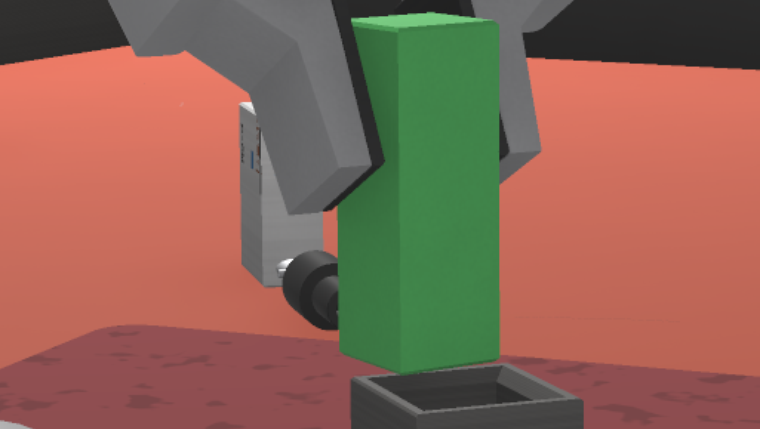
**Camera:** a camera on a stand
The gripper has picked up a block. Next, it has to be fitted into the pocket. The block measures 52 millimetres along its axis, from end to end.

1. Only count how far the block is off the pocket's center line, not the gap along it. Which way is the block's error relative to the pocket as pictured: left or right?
Left
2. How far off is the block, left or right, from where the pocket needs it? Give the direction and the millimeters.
6.9 mm left
